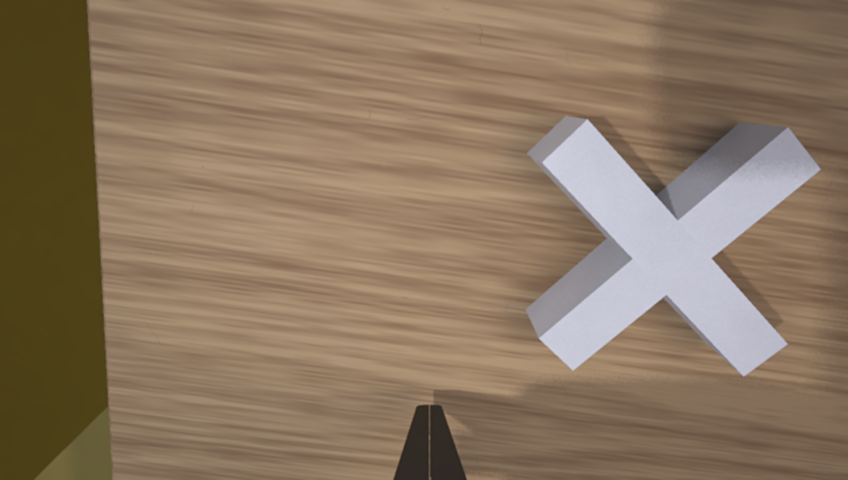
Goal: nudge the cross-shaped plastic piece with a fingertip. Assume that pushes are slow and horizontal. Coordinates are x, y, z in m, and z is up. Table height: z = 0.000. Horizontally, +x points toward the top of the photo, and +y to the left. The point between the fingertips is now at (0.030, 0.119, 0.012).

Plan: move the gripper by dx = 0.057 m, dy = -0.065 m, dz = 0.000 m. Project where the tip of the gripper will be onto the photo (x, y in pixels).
(622, 268)

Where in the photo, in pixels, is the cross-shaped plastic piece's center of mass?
(655, 247)

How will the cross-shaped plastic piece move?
It slides along with almost no turn.
